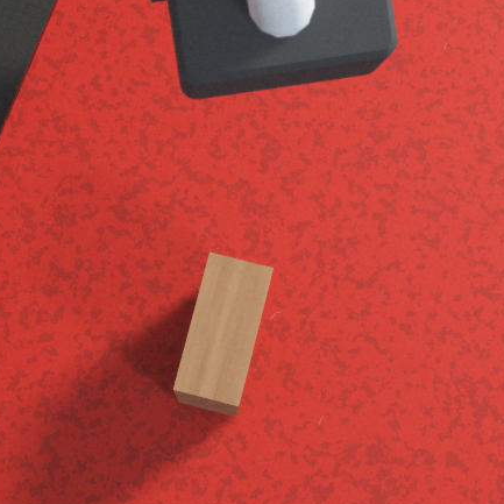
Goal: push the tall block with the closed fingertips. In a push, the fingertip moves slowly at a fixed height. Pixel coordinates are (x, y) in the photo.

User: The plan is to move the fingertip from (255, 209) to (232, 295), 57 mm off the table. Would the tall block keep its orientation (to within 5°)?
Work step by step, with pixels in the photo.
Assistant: In the photo, it goes mostly down.
The center of mass is at (223, 338). Projected to the push's height, it's at (223, 330).
The push's line passes through the center of mass.
Pushing down, through the center of mass, slides it with almost no turn.
Answer: Yes.
